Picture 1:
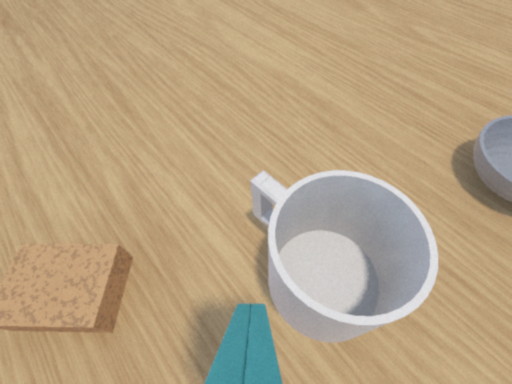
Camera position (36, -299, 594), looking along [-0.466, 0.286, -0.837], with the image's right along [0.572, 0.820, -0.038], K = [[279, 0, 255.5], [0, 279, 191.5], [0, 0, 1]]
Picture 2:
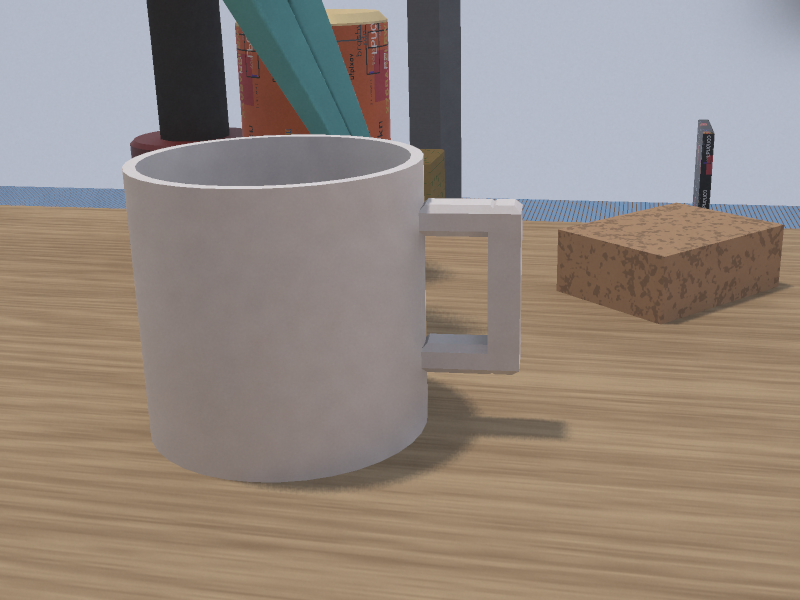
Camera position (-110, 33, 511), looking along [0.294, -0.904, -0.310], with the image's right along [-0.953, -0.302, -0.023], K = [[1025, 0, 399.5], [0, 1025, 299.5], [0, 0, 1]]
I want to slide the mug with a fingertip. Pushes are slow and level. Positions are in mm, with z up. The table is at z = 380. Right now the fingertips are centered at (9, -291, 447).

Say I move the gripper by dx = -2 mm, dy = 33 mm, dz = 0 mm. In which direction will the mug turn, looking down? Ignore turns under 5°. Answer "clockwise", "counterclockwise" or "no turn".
no turn
